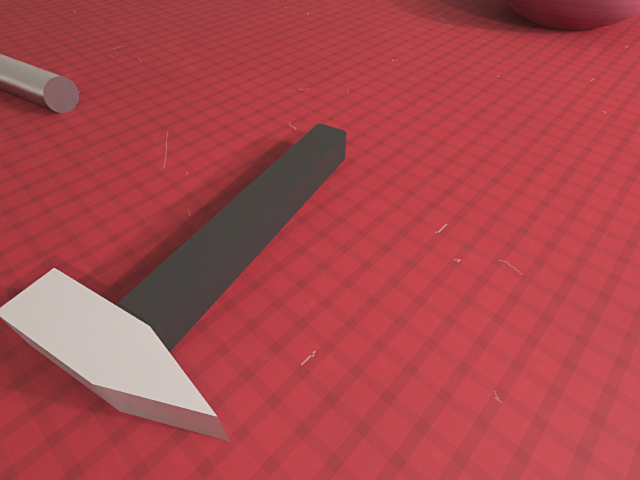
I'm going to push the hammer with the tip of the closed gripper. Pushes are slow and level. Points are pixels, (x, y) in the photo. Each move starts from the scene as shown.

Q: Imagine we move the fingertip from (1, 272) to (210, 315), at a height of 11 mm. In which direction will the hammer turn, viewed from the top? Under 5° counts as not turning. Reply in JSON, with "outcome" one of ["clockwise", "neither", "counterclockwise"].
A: {"outcome": "clockwise"}

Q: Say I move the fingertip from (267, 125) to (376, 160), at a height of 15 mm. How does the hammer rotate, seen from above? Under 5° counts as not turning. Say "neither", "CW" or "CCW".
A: CW

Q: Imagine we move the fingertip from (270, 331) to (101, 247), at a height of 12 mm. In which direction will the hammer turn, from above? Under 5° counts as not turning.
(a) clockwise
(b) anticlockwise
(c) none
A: b

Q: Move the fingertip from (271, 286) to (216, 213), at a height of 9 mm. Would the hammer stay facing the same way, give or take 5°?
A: No.

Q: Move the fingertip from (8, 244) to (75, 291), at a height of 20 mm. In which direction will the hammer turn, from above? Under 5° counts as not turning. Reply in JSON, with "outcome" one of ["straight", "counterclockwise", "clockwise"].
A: {"outcome": "straight"}

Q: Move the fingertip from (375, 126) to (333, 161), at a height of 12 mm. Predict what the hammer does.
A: It slides along with almost no turn.

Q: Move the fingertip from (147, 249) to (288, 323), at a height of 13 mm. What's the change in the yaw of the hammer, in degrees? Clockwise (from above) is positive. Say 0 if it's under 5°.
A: 58

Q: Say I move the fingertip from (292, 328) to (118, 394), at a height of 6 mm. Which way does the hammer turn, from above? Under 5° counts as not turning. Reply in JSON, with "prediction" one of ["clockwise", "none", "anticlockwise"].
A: {"prediction": "clockwise"}

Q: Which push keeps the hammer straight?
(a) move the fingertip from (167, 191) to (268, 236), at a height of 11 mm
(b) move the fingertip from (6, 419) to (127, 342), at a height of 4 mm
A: (b)
